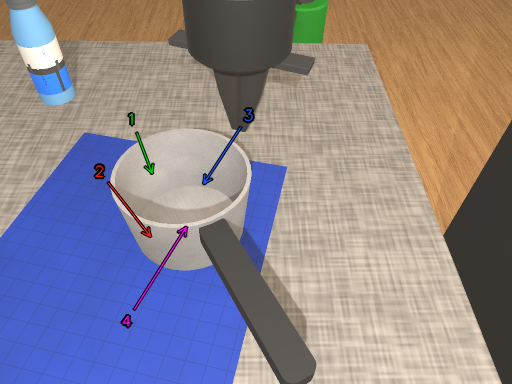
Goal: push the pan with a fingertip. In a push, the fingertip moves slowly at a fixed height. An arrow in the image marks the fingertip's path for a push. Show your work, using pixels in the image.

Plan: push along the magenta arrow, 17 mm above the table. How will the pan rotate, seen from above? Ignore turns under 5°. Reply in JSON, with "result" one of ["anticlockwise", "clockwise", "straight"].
Center of mass: (191, 211)
Path: (134, 309) to (186, 227)
Looking along the push, its line passes 1 mm left of the center of mass.
That leaves almost no lever to turn it.
Answer: {"result": "straight"}
